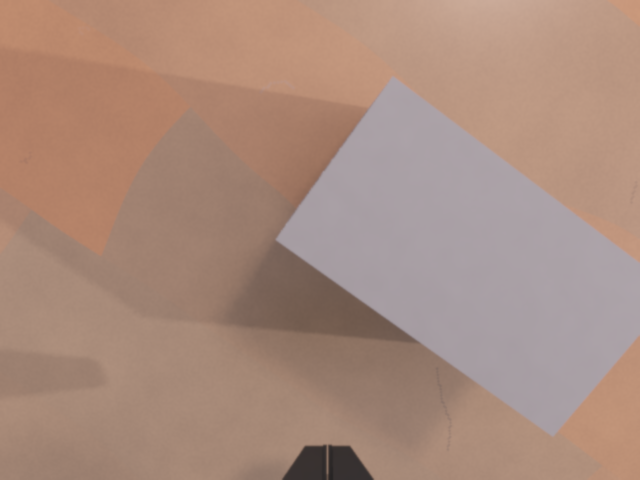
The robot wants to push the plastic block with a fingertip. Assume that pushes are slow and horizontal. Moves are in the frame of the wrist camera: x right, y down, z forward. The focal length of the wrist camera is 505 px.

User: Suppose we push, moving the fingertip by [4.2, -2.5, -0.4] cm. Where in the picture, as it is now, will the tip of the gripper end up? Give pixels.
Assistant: [524, 347]

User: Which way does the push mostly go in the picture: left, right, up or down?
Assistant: right

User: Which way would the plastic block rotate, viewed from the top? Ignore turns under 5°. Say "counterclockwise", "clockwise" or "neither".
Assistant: counterclockwise
